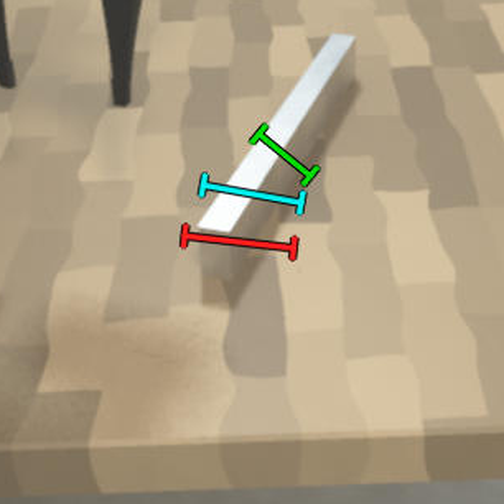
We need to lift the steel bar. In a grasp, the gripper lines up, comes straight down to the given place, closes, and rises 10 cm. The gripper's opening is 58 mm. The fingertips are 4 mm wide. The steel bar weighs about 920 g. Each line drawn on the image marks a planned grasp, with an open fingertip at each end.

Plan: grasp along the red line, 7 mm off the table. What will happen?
It swings in the fingers, since they grip too far from its center of mass.
